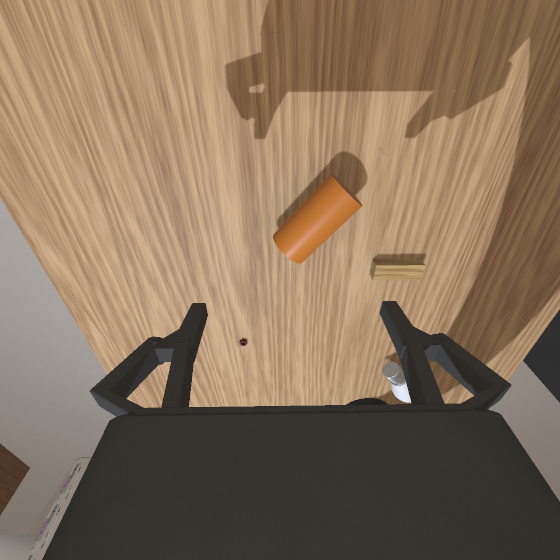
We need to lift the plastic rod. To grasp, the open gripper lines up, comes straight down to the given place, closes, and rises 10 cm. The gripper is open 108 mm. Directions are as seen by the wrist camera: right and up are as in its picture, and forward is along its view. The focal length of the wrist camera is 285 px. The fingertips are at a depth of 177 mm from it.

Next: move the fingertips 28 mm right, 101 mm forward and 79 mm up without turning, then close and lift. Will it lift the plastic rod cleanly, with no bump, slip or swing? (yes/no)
yes

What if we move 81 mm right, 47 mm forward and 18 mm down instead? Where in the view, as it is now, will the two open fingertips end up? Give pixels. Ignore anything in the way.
(326, 325) and (463, 323)

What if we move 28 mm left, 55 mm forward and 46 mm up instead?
(190, 246) and (322, 244)

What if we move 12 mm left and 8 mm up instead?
(187, 296) and (361, 294)

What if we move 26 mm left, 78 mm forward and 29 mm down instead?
(200, 332) and (321, 331)
